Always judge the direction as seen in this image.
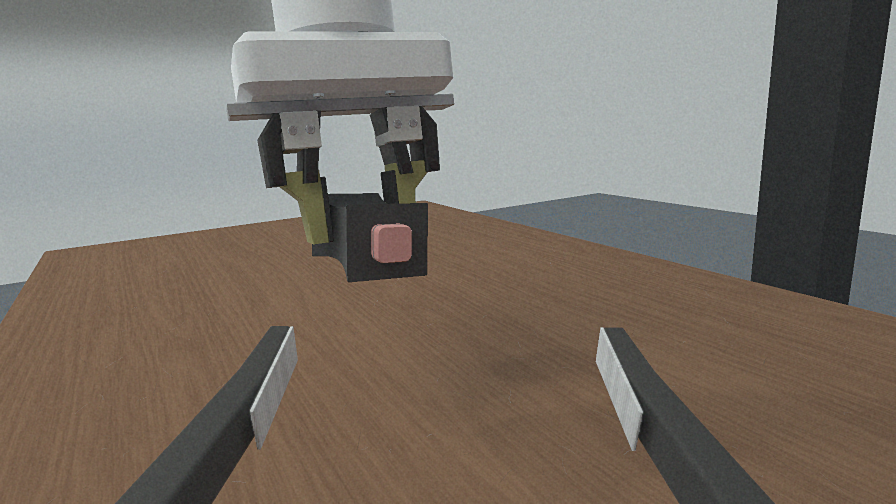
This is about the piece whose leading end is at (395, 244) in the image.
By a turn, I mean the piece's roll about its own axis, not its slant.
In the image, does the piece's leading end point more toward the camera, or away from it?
Toward

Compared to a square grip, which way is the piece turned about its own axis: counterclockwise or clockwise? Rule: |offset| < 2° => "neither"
Clockwise
